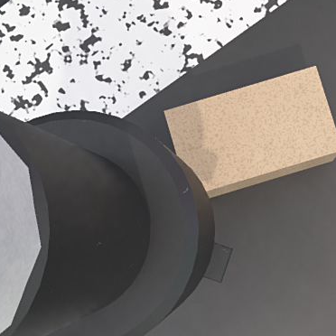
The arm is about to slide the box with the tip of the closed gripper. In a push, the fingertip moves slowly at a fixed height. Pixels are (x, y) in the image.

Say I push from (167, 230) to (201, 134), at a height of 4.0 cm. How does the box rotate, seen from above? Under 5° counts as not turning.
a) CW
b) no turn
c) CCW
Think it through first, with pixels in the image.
In the image, it goes mostly up.
The center of mass is at (253, 137). Projected to the push's height, it's at (253, 132).
The push's line passes left of the center of mass.
Pushing up, left of the center of mass, turns it clockwise.
Answer: a
